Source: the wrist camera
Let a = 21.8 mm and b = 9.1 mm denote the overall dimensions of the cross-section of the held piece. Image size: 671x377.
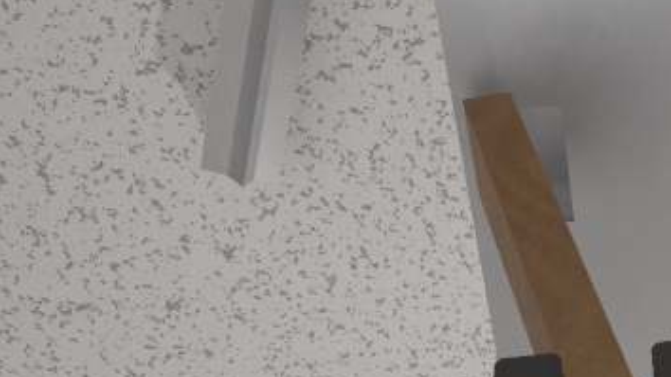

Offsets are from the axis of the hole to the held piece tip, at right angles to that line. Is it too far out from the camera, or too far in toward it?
Too far in toward the camera, 5.5 mm.
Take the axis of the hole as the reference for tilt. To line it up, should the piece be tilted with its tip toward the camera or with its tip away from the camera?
Tilt it 11.2° with its tip away from the camera.
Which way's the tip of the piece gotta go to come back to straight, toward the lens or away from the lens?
Away
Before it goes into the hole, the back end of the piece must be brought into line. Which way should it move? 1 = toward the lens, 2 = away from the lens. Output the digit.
1
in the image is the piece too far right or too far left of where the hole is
too far left
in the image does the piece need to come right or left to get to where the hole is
right
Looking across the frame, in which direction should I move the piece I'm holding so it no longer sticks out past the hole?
To the right.
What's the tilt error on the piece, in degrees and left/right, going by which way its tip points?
13.6° left
